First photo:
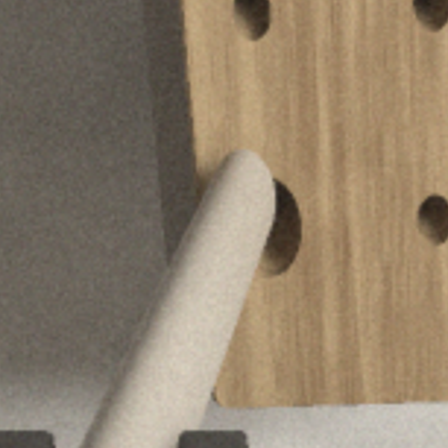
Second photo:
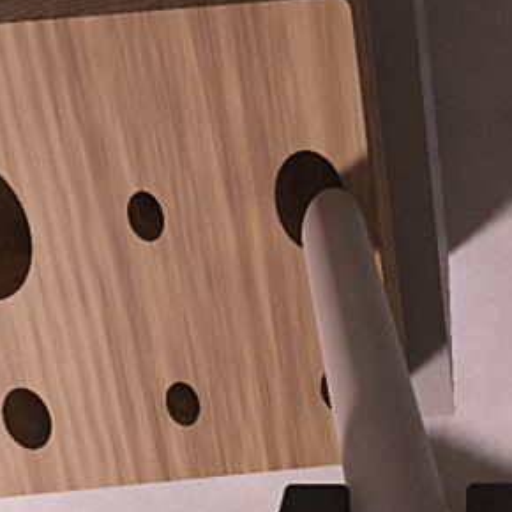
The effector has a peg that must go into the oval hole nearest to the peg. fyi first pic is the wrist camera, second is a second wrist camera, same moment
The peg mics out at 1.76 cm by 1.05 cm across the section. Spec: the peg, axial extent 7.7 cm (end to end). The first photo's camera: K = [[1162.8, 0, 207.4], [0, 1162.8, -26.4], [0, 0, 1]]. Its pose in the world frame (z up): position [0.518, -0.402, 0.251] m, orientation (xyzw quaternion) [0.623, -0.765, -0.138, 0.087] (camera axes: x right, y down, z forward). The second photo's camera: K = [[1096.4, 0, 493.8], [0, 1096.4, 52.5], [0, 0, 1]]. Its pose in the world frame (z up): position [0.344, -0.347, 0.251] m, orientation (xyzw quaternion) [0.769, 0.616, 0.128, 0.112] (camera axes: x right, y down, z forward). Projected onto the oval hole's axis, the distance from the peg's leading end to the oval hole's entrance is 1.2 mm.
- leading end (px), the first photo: (243, 199)
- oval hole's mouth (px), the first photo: (265, 227)
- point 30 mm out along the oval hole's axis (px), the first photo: (267, 343)
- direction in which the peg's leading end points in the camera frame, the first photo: [0.23, -0.29, 0.93]
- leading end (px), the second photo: (333, 235)
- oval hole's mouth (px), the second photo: (310, 201)
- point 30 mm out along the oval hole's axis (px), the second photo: (289, 300)
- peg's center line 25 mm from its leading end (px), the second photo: (353, 319)
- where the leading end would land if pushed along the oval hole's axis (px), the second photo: (334, 231)
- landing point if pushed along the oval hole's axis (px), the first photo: (243, 195)

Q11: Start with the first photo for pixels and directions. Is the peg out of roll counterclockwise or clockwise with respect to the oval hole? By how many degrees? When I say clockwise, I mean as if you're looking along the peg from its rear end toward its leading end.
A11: 4 degrees clockwise

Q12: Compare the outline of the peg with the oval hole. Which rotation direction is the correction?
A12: Counterclockwise

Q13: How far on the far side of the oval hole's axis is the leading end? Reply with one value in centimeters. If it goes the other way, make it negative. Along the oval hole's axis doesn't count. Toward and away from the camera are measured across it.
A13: -0.57

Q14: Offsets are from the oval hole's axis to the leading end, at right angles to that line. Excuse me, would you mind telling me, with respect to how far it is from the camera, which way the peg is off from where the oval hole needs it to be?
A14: Too near the camera

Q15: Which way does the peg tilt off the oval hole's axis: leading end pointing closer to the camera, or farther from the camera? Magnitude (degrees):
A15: 1 degree farther

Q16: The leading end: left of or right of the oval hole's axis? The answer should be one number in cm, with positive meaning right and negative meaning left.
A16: -0.35

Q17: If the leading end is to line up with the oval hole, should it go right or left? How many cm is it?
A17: 0.35 cm right

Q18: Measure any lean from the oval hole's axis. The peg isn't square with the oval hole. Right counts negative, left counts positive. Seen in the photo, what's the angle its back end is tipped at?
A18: 11°

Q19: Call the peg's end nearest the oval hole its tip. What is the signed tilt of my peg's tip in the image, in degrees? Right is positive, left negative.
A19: 11°

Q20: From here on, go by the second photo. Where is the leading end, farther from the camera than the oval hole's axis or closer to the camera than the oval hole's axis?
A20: farther
